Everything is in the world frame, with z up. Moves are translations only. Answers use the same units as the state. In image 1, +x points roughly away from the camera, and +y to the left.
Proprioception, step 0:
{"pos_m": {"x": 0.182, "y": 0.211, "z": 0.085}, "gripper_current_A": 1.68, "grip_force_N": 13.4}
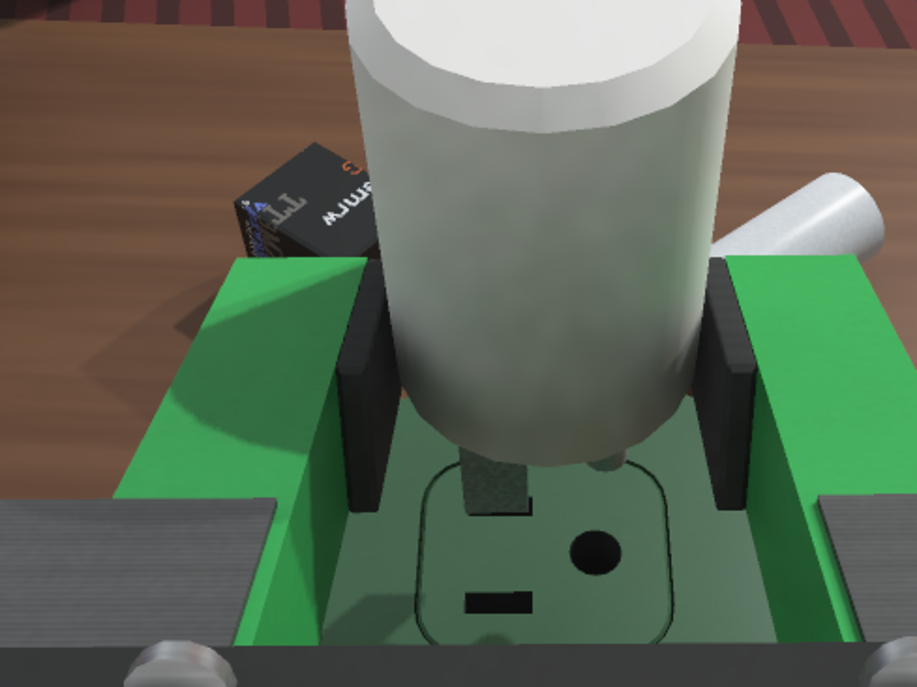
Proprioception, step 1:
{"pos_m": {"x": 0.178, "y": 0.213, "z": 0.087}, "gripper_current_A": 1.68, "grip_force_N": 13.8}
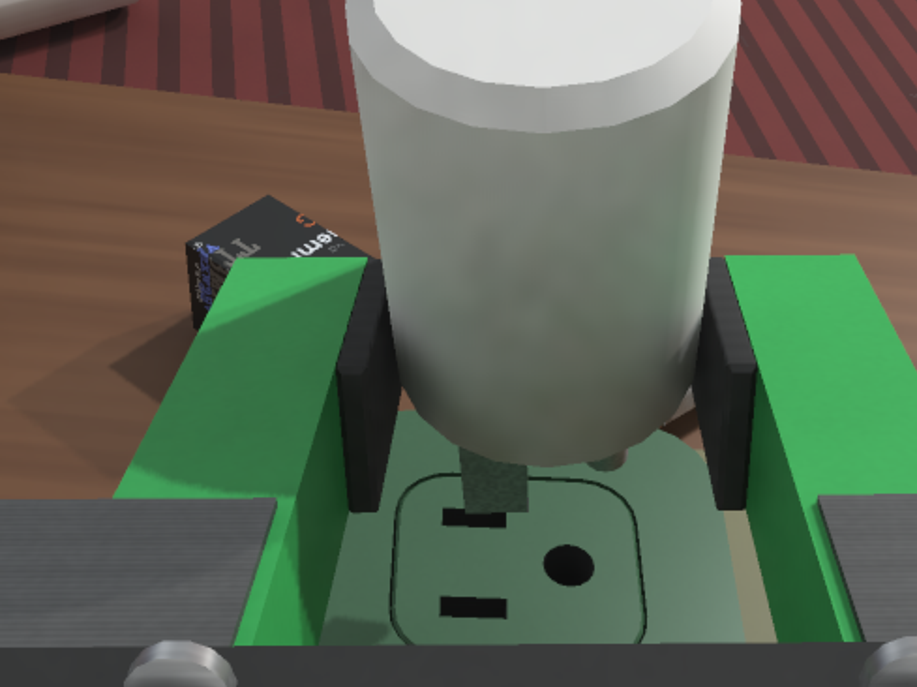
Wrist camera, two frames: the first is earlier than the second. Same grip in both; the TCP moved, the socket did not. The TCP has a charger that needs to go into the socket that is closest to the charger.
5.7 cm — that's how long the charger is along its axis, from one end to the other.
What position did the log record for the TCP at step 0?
{"x": 0.182, "y": 0.211, "z": 0.085}
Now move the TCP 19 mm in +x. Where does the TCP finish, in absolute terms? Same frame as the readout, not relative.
{"x": 0.197, "y": 0.213, "z": 0.087}
